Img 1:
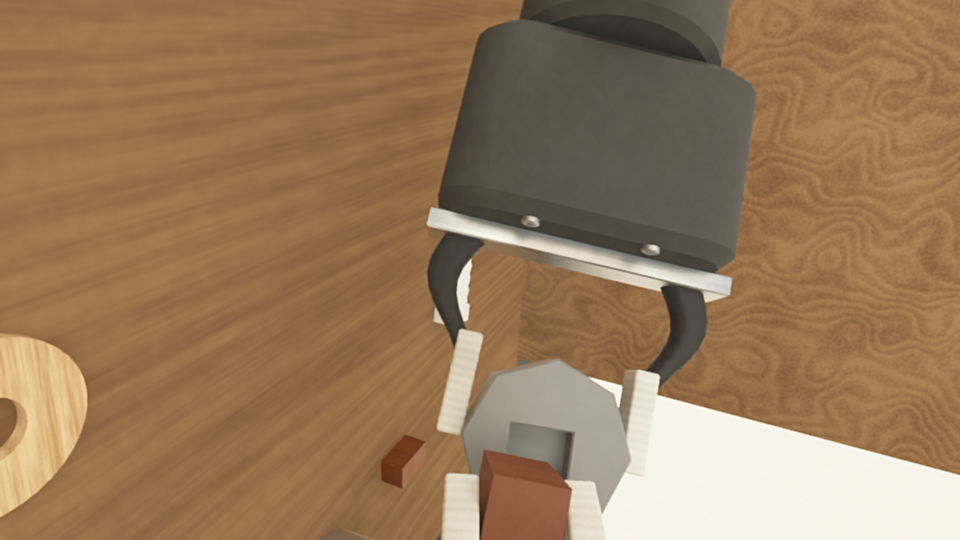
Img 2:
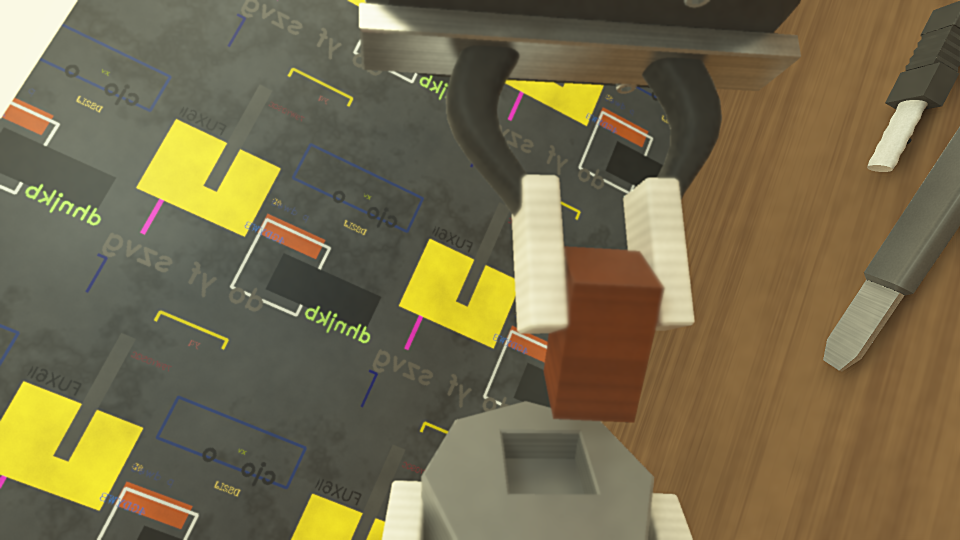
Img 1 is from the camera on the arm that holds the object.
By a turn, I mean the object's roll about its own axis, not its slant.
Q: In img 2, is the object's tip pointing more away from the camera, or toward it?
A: Away

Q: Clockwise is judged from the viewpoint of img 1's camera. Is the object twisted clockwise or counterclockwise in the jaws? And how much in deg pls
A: Clockwise, 8°

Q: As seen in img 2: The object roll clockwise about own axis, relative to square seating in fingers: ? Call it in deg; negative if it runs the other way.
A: 8
